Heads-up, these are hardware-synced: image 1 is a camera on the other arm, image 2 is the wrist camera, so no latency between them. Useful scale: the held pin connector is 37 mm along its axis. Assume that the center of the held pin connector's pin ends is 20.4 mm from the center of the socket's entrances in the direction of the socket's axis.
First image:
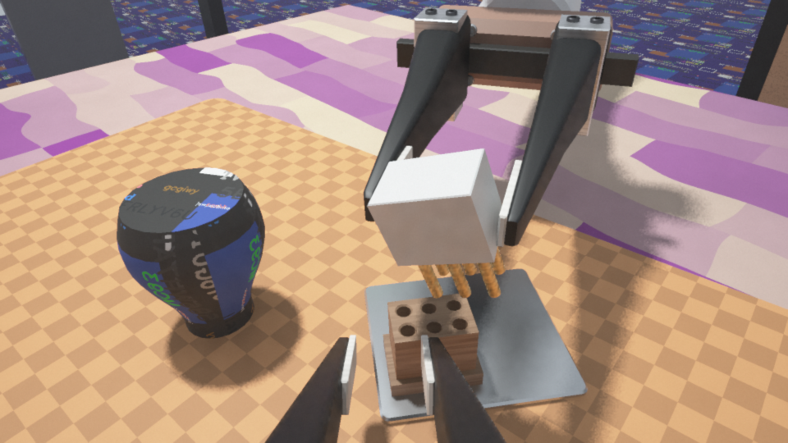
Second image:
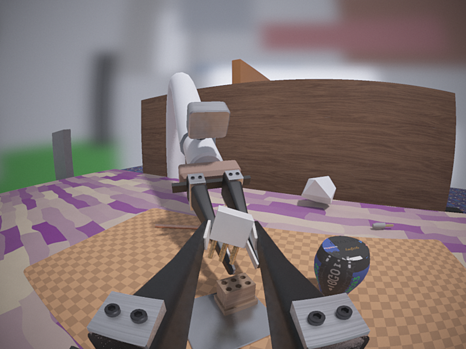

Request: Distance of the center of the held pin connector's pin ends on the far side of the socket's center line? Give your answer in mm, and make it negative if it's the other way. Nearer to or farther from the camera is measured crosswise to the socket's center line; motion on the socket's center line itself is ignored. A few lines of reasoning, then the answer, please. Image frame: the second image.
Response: The second image: tip at [220, 258], socket at [236, 282]
The first image: tip at [468, 282], socket at [431, 316]
Let g be the gap along the axis, d the offset away from the second image's camera, and s the offset to the right in the second image
s ≈ -11.2 mm
In the second image it looks 17.8 mm out along the axis: 0.76 g + 0.65 d + 0.03 s = 17.8
In the first image it looks 9.5 mm out along the axis: 0.69 g - 0.7 d + 0.17 s = 9.5
Solving: g = 20.5 mm, d = 3.9 mm
So: 3.9
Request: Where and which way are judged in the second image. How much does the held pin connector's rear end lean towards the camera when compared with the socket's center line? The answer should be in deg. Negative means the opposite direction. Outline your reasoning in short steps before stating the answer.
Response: If it were straight, the held pin connector would be seen about 56° from end-on
It's seen about 65° from end-on
Its rear end leans 65 - 56 = 9° away from the camera, so its tip points towards the camera
So: -9
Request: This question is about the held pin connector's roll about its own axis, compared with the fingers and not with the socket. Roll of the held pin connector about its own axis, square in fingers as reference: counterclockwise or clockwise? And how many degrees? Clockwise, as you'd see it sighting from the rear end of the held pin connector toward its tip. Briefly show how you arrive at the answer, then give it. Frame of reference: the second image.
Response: Across its tip, its midline runs from [208, 255] to [232, 261]
Square in the fingers, that would run from [208, 254] to [232, 261]
So it's rolled about 1° counterclockwise
So: 1° counterclockwise
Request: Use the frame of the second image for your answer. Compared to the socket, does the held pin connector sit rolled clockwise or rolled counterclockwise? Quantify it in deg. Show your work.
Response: Across its tip, its midline runs from [208, 255] to [232, 261]
Matched to the socket, that would run from [209, 257] to [231, 258]
So it's rolled about 26° clockwise
So: 26° clockwise
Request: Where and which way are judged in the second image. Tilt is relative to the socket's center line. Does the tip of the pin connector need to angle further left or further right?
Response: Further right
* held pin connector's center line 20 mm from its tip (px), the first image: [446, 228]
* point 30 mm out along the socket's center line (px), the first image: [432, 239]
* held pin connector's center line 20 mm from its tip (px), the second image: [228, 234]
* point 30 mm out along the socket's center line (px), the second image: [236, 250]
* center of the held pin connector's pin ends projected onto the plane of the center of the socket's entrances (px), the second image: [221, 279]
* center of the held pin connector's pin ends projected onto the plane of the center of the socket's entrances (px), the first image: [465, 333]
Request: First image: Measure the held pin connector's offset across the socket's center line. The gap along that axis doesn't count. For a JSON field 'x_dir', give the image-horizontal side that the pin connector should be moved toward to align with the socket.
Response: left
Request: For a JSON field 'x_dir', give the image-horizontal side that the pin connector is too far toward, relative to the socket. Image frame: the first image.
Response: right
